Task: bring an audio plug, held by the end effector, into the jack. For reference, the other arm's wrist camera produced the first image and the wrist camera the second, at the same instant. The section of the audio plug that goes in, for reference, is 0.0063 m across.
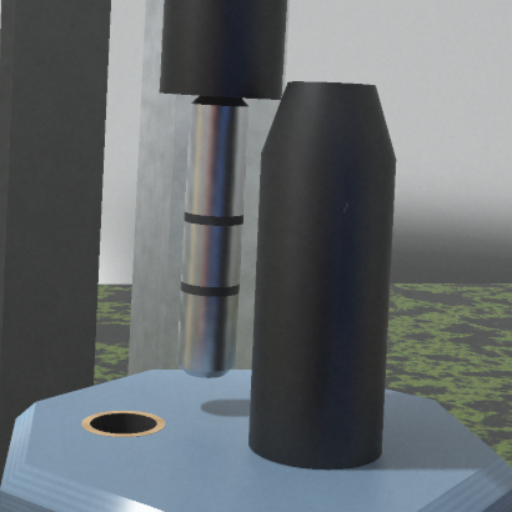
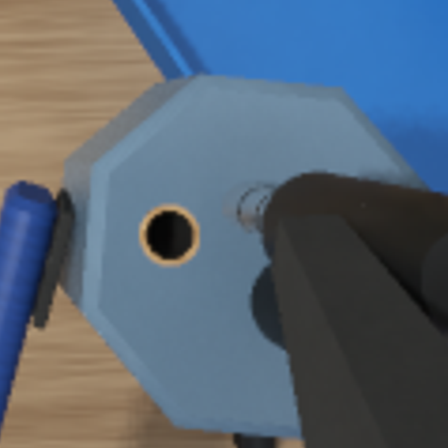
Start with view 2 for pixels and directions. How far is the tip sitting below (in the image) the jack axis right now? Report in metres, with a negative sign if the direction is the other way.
-0.0043
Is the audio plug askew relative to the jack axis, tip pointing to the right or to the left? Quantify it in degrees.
0°
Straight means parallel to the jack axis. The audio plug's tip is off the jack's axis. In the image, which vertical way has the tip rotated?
Up
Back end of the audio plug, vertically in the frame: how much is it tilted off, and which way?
2°, down
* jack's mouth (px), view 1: (123, 423)
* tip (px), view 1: (205, 372)
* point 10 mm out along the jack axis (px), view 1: (127, 326)
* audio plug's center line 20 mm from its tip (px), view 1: (215, 189)
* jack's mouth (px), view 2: (169, 235)
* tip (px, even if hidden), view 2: (242, 205)
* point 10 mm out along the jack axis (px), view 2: (185, 242)
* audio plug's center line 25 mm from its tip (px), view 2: (304, 225)
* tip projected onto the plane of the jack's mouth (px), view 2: (235, 204)
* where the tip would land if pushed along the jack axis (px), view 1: (203, 407)
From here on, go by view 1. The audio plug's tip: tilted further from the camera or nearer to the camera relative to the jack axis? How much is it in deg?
1° further
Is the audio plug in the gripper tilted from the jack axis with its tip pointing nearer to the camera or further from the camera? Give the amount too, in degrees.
1° further
